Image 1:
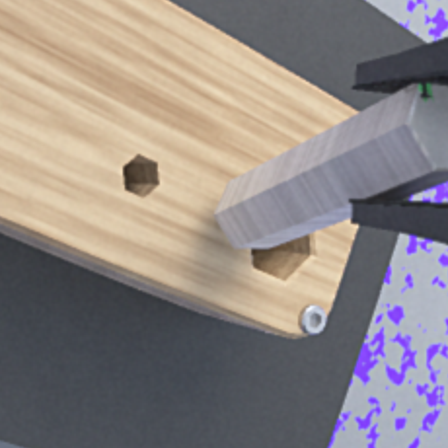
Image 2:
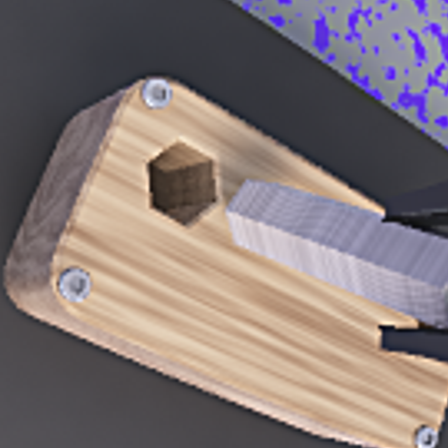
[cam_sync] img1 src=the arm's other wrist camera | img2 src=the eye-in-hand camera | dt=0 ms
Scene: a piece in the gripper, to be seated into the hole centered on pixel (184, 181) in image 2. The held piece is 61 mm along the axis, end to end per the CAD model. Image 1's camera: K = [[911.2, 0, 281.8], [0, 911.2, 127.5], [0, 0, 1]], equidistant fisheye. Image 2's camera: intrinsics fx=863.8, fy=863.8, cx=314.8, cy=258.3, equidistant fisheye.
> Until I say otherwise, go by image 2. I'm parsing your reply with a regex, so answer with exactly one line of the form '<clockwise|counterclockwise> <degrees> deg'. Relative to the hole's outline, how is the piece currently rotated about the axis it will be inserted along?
counterclockwise 20.6 deg
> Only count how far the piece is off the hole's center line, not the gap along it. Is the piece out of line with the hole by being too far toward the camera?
No
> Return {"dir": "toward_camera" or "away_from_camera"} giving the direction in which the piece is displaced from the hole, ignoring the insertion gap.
{"dir": "away_from_camera"}
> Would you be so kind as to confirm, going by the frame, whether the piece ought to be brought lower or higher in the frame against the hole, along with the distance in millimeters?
Higher, 8.9 mm
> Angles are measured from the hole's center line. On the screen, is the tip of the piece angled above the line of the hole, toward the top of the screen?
Yes
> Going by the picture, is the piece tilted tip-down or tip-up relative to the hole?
tip-up
